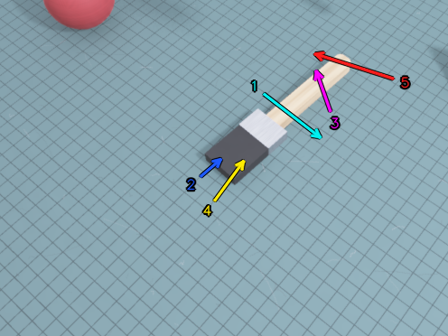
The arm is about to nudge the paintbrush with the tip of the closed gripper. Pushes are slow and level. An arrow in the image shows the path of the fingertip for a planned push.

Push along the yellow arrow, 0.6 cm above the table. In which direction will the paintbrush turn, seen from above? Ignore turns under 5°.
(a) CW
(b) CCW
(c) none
c
